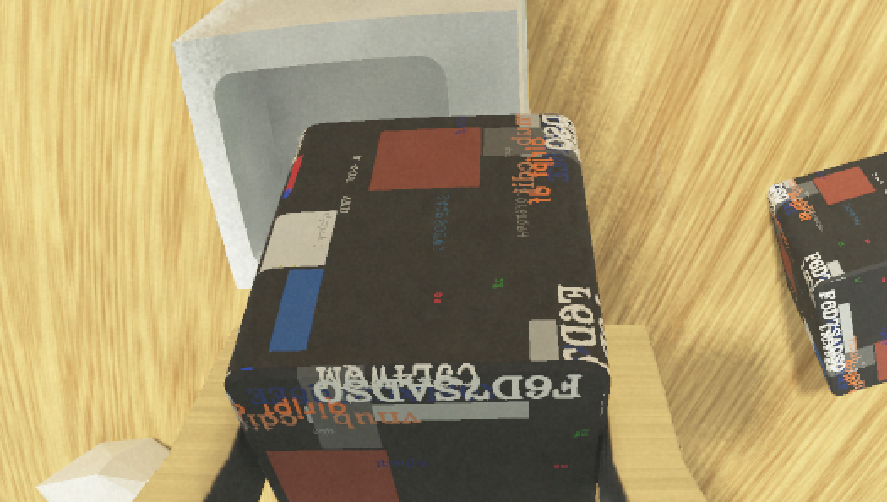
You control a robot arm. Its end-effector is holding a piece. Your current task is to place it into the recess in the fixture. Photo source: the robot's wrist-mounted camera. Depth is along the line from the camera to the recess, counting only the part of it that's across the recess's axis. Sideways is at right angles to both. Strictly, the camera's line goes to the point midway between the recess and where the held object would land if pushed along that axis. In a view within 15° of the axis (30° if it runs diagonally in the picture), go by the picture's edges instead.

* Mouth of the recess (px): (339, 170)
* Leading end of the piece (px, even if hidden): (444, 223)
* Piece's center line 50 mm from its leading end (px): (431, 426)
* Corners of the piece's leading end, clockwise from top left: (303, 126), (571, 115), (563, 307), (344, 313)
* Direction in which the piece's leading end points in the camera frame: [-0.03, -0.76, 0.65]
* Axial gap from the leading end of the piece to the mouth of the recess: 27 mm
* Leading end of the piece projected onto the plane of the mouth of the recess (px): (455, 162)
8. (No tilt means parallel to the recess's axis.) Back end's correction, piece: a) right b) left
b
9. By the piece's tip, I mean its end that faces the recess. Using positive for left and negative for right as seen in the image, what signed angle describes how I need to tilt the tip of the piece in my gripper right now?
-4°
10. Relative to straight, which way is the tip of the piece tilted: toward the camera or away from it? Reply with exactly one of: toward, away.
toward
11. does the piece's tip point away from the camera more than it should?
no
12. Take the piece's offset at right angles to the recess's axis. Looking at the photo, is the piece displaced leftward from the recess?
No
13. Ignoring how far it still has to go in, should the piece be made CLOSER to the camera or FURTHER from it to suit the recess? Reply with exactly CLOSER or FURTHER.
FURTHER
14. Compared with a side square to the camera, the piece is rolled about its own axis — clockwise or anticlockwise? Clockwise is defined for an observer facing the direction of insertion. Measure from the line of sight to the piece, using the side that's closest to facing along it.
Anticlockwise
